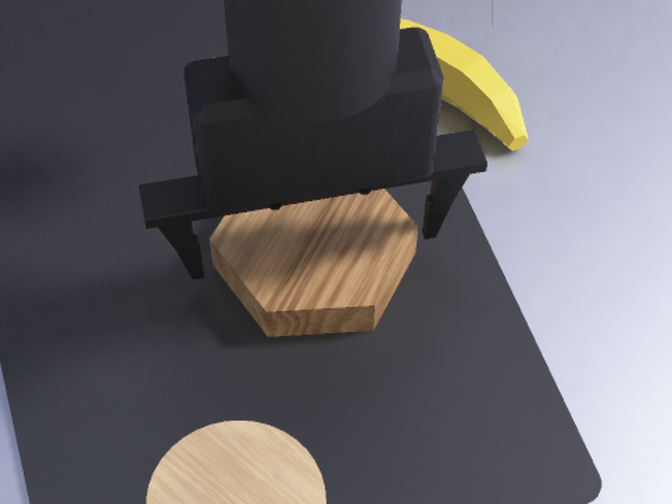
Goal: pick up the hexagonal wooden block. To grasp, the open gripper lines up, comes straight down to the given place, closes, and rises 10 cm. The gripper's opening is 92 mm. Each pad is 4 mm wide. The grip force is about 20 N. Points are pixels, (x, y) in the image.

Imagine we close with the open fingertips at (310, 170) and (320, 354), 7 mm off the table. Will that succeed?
Yes
